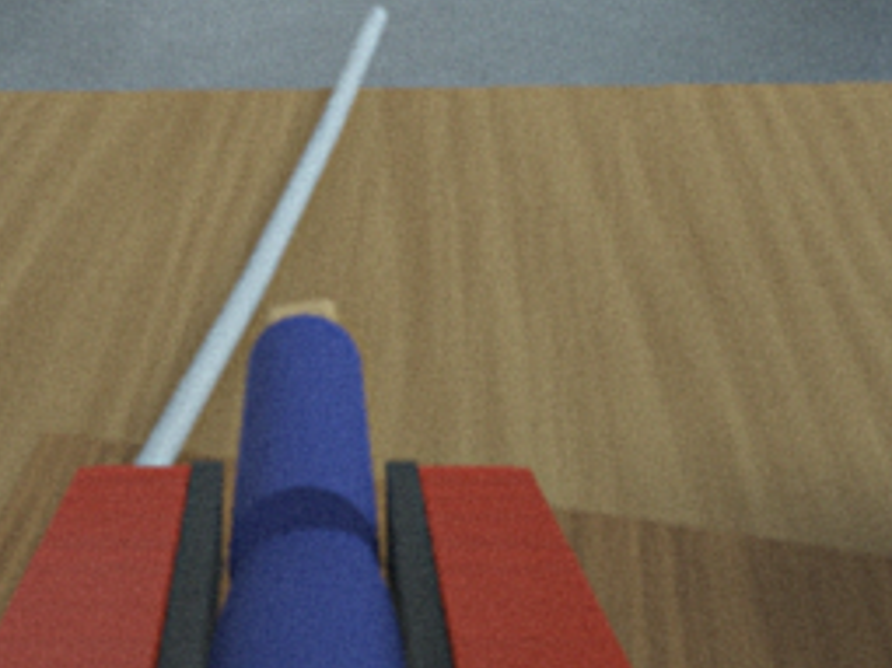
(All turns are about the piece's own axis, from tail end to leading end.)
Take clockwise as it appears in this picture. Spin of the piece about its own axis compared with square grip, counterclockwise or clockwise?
Counterclockwise
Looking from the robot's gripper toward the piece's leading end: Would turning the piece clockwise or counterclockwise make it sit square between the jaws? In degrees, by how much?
Clockwise, 8.7°
